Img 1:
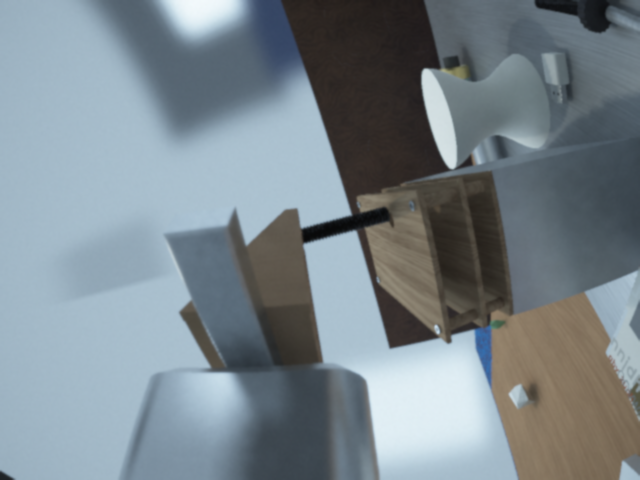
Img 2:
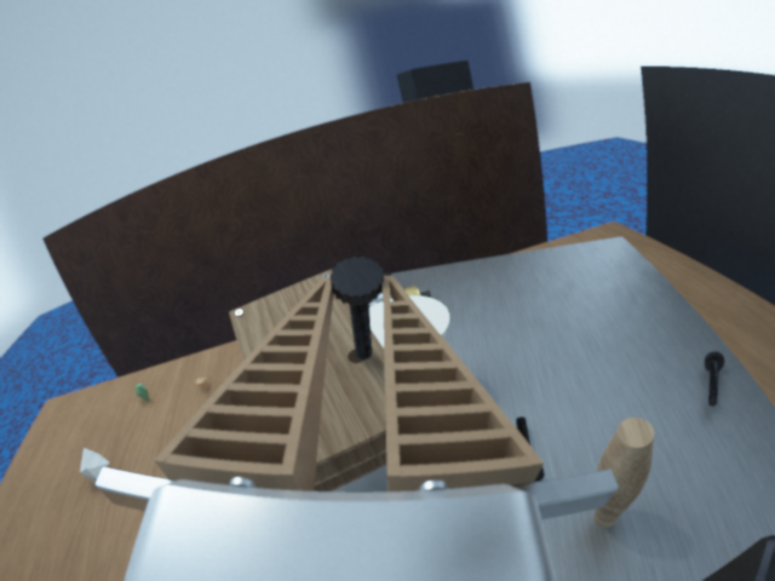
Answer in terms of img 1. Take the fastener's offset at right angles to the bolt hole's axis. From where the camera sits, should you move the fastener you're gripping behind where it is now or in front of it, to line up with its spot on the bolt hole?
Behind
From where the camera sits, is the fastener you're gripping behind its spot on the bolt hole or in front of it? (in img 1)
In front
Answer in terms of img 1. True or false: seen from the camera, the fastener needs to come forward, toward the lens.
False
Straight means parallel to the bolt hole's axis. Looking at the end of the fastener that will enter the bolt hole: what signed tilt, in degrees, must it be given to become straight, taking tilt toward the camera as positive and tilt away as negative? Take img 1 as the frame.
7°
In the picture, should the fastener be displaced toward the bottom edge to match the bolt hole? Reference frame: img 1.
Yes
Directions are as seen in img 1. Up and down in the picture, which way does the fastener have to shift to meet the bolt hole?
Down
